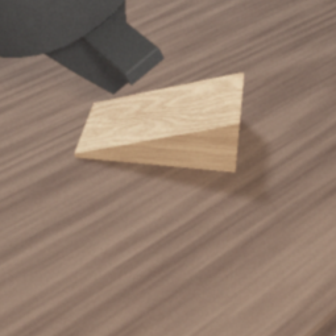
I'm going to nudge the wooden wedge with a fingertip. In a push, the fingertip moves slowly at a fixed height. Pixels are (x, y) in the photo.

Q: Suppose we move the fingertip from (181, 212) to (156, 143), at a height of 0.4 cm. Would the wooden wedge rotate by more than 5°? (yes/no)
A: yes
